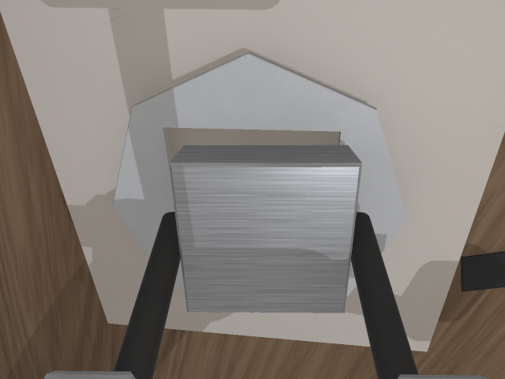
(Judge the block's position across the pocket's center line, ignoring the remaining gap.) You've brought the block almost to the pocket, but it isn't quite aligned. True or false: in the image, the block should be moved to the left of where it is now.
True
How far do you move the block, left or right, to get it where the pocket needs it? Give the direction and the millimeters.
6.1 mm left
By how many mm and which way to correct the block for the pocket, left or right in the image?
6.1 mm left
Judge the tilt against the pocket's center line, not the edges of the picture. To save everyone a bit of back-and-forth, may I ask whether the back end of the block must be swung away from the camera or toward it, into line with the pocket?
Away
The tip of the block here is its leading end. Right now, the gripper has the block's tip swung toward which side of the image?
Left
